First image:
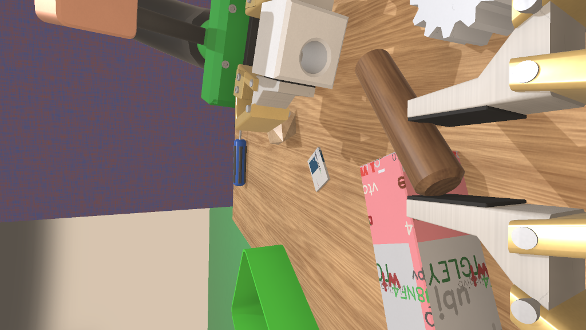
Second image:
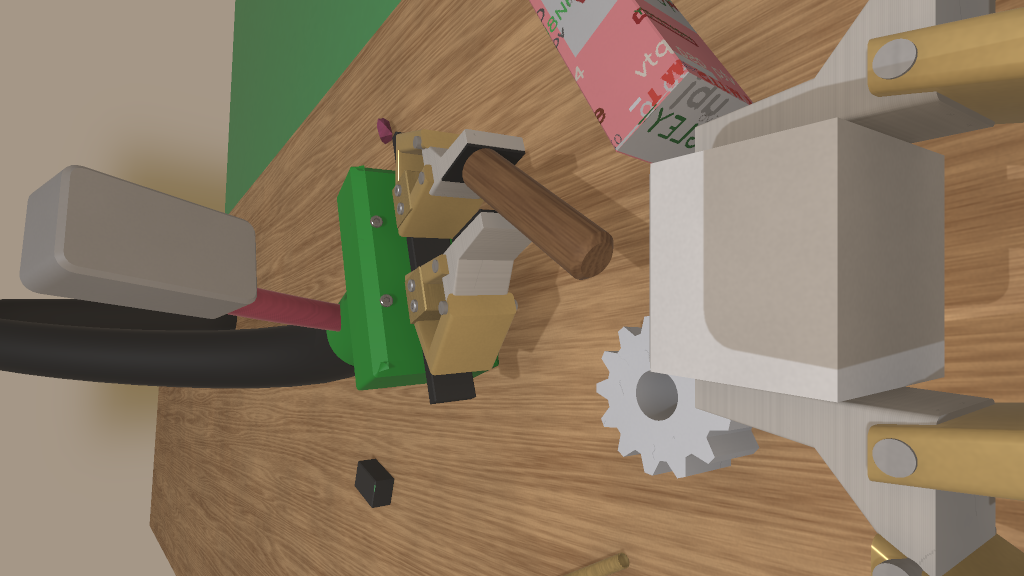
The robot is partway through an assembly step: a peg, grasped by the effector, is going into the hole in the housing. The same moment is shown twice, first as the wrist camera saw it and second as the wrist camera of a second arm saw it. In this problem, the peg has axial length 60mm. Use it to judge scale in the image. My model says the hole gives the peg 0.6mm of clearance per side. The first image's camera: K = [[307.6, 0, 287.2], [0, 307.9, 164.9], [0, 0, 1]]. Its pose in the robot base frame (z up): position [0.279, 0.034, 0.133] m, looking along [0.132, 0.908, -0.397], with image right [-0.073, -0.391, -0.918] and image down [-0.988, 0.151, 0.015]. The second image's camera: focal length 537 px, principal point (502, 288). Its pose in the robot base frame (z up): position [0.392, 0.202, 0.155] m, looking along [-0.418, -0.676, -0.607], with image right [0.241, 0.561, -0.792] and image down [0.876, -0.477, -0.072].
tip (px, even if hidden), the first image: (371, 62)
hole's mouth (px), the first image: (315, 57)
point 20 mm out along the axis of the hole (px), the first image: (339, 60)
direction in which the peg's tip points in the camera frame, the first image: [-0.19, -0.79, 0.58]
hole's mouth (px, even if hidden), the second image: (712, 246)
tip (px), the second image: (597, 260)
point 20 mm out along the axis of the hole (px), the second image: (634, 252)
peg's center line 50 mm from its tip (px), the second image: (494, 179)
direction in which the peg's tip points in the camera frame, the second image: [0.53, 0.54, -0.65]
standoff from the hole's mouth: 36.3 mm
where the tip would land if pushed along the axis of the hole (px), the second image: (724, 252)
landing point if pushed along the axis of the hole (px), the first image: (322, 57)

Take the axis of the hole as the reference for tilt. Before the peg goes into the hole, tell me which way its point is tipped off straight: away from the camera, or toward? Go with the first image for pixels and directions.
Away

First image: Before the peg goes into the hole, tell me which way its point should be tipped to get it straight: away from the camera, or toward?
Toward

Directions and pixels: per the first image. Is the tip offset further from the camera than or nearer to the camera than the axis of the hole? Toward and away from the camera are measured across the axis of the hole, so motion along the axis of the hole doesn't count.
further

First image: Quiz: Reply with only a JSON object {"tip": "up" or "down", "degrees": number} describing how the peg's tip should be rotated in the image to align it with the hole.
{"tip": "down", "degrees": 32.1}
